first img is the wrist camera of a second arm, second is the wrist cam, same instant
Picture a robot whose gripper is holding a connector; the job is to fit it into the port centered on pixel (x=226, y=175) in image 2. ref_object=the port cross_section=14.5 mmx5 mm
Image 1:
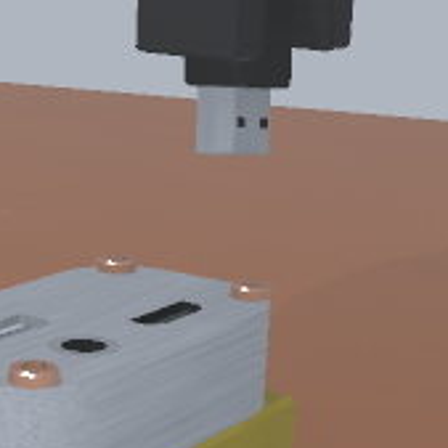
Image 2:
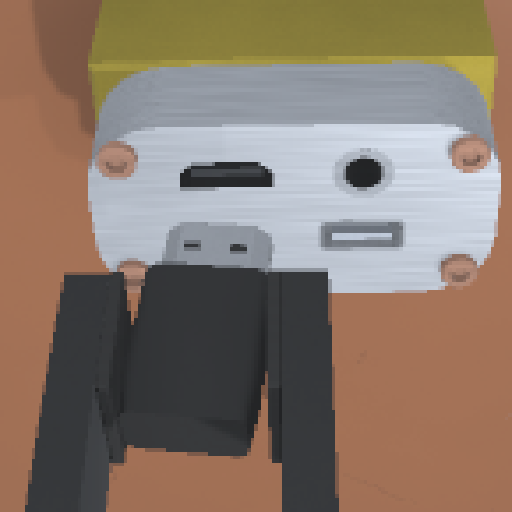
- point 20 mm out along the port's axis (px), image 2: [221, 265]

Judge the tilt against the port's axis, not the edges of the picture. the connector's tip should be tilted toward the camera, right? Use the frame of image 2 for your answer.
no

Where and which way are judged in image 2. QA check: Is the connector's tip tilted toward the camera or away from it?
The tip is tilted 7° toward the camera.
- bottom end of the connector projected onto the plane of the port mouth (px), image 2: [227, 123]
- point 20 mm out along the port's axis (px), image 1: [175, 176]
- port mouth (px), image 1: [169, 313]
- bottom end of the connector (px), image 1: [237, 154]

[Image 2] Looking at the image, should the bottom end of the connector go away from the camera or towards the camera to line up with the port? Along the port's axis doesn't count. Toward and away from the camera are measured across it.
away

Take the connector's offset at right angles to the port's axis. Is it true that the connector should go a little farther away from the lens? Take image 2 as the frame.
Yes
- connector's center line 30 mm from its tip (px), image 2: [186, 421]

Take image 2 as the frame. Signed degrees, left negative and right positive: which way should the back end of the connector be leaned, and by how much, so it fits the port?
+6°
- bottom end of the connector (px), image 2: [220, 234]
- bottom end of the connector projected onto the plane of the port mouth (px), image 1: [227, 327]

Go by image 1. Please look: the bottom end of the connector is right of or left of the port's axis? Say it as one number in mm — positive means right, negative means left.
8

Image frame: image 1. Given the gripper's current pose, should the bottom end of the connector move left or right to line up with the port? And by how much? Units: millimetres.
left, 8 mm
